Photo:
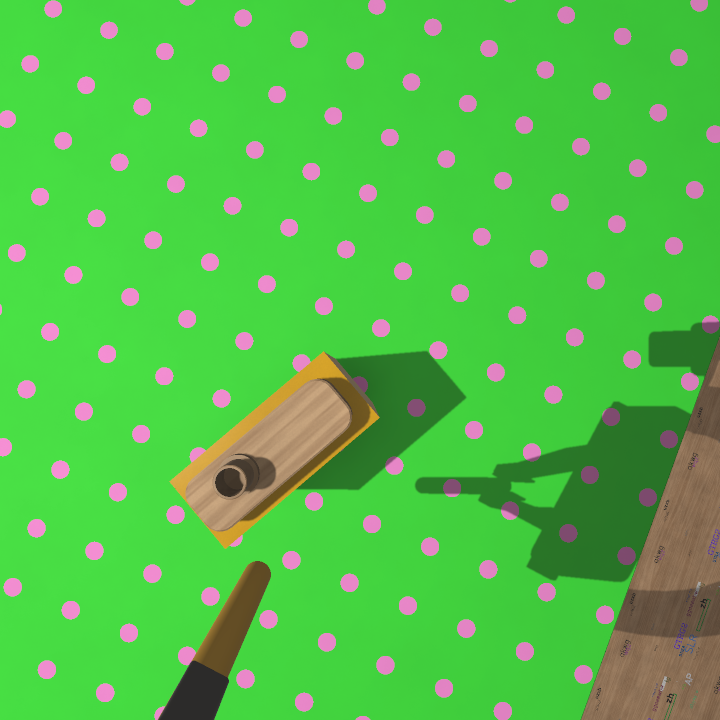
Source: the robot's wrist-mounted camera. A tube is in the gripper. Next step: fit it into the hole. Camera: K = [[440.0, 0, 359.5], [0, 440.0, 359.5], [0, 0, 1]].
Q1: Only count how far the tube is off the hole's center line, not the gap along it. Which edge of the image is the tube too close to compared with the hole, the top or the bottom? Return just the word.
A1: bottom

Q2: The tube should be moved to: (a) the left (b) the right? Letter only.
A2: a

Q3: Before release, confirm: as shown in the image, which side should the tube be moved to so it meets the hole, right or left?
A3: Left
